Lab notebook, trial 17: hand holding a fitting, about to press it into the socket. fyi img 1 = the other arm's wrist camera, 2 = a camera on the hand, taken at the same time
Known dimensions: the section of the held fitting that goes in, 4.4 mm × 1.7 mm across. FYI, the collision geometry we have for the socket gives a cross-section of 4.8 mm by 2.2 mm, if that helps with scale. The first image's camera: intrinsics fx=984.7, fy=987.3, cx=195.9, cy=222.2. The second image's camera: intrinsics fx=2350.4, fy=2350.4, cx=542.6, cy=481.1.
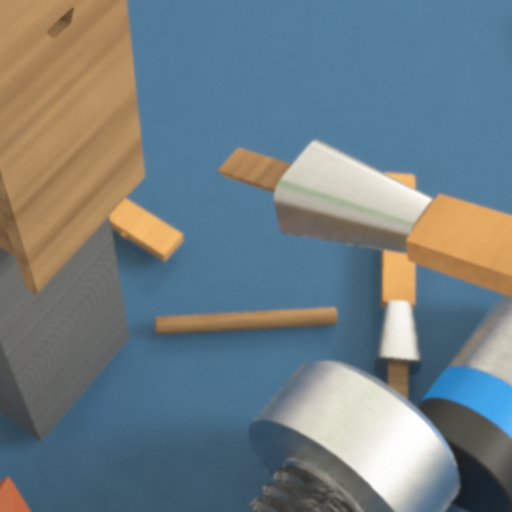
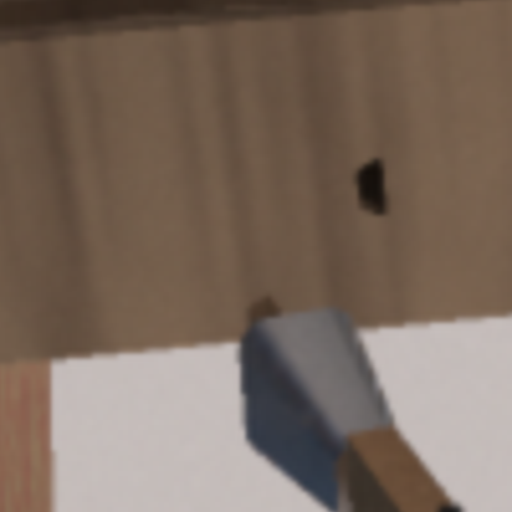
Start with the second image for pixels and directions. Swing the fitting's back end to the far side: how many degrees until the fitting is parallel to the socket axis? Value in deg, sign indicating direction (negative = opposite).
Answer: 0
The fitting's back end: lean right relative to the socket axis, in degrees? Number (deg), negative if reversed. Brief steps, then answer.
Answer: Tip at (260,324)
20 mm back along its center line: (347,447)
If it were straight, that would be at (257,455)
The difference has a component of 90.7 px right
At about 16.23 px/mm, that's 90.7 / 16.23 = 5.6 mm
Its back end leans asin(5.6 / 20) = 16° that way, so its tip points left
Answer: 16
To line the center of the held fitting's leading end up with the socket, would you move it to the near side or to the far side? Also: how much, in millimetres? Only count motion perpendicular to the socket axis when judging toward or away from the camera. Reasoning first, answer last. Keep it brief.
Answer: The second image: tip at (260,324), socket at (371,188)
The first image: tip at (229,163), socket at (61,24)
Let g be the gap along the axis, d the offset away from the second image's camera, and s the offset to the right in the second image
s ≈ -8.5 mm
In the second image it looks 8.7 mm out along the axis: 0.35 g + 0.93 d + 0.06 s = 8.7
In the first image it looks 24.5 mm out along the axis: 0.85 g + 0.33 d - 0.41 s = 24.5
Solving: g = 24.5 mm, d = 0.7 mm
Answer: near side, 0.7 mm
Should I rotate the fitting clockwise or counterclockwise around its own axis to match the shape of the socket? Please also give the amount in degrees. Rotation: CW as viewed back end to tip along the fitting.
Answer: counterclockwise, 3°
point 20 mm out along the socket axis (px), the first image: (197,99)
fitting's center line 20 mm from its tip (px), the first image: (380,212)
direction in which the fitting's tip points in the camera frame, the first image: [-0.79, -0.29, 0.54]
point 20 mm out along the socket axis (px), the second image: (380,287)
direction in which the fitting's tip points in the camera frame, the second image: [-0.37, -0.44, 0.82]
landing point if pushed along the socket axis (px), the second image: (263,198)
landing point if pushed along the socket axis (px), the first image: (70,73)
